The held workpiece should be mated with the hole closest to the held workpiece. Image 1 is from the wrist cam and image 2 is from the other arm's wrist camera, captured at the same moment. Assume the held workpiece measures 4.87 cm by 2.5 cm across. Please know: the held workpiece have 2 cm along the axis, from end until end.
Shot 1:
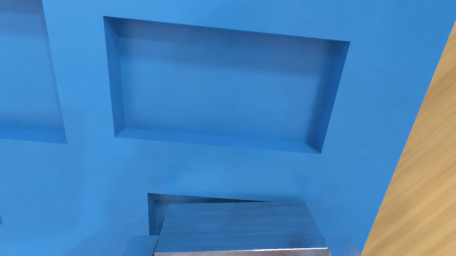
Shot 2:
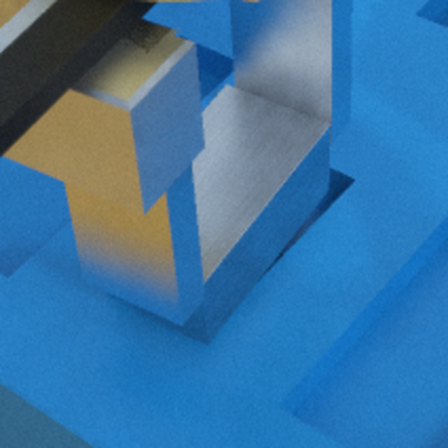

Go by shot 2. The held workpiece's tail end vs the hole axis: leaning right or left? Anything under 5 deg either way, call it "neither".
neither
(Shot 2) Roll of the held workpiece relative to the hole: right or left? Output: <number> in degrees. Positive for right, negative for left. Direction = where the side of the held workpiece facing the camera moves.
5
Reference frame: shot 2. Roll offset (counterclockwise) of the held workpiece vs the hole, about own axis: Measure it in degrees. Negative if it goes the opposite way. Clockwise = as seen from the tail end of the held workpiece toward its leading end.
5
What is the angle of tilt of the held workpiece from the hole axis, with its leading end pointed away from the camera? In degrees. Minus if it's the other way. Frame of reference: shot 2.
1
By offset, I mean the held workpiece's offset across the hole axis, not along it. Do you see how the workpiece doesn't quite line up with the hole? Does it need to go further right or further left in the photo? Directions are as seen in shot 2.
It needs to go further right.
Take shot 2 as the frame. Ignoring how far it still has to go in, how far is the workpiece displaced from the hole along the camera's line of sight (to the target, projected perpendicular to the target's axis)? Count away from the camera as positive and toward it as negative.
-8.2 mm
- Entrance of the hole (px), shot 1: (213, 225)
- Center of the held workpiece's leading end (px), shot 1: (237, 229)
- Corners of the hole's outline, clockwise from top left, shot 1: (147, 192), (281, 202), (270, 253), (149, 245)
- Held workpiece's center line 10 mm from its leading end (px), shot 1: (238, 251)
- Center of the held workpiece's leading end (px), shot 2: (219, 242)
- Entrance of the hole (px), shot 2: (240, 221)
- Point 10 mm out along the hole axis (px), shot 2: (239, 190)
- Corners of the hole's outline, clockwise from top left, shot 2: (121, 264), (258, 132), (355, 179), (219, 321)
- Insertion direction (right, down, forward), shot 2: [0.12, 0.67, 0.73]
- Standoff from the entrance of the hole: 2.7 mm
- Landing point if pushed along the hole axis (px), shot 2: (219, 250)
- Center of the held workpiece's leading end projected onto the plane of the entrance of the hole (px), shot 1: (236, 223)
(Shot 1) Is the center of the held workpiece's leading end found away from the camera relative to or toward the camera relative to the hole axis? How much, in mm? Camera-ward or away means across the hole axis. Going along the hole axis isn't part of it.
Toward, 0.8 mm
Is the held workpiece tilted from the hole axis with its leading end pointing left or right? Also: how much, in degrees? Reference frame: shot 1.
Left, 2 deg
